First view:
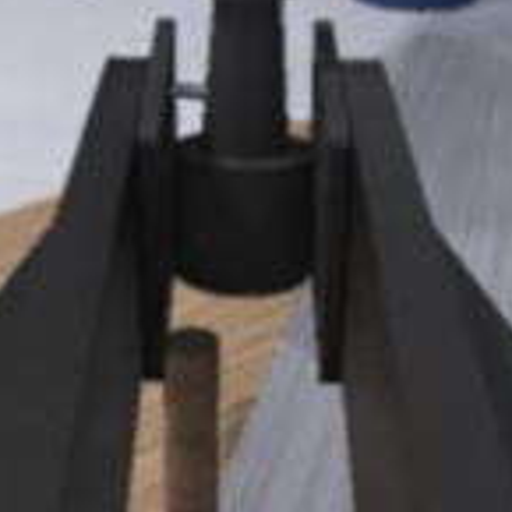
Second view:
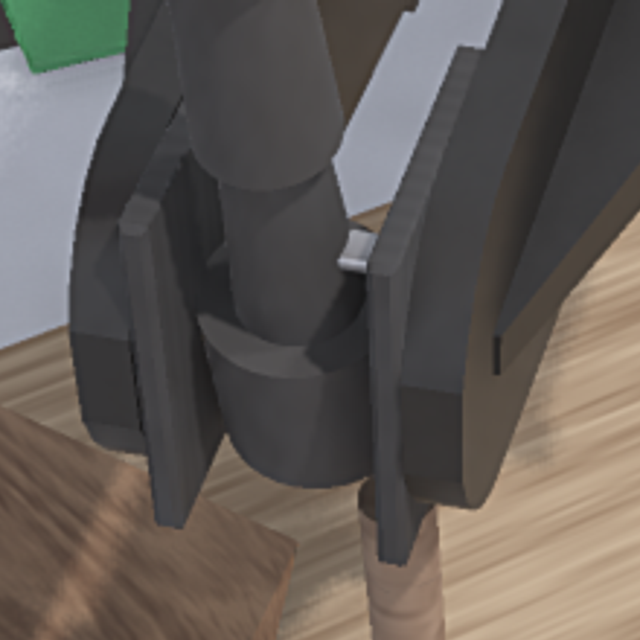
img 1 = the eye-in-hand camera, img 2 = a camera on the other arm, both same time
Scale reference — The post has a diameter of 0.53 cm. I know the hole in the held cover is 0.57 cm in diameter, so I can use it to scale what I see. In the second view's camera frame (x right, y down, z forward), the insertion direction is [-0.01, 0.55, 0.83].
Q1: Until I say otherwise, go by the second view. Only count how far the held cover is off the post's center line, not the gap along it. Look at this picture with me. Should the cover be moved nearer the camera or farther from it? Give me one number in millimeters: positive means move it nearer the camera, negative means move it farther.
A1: +1 mm
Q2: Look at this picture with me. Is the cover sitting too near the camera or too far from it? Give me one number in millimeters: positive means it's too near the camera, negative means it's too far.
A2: -1 mm
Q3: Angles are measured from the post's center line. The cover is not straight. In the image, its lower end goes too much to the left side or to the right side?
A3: right
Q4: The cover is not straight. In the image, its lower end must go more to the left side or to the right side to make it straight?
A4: left
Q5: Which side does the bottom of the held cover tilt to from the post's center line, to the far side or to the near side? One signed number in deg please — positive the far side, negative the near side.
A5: 7
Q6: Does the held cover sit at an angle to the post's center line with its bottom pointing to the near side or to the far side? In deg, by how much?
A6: Far side, 7°
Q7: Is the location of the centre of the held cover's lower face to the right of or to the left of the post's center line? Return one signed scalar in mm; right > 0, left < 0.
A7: -4
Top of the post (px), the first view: (191, 341)
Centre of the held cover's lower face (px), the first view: (241, 271)
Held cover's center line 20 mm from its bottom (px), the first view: (246, 53)
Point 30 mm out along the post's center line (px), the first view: (192, 30)
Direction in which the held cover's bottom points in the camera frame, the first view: [-0.02, 0.99, 0.16]
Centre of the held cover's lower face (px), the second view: (323, 410)
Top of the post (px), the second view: (396, 496)
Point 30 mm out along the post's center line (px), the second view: (367, 139)
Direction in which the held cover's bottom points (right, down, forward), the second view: [0.02, 0.45, 0.90]
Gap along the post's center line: 7 mm
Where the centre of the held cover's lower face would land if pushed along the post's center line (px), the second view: (331, 486)
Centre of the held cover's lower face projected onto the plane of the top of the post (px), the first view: (240, 341)
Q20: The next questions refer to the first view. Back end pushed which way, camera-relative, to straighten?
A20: Toward the camera.
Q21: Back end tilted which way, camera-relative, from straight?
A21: Away from the camera.
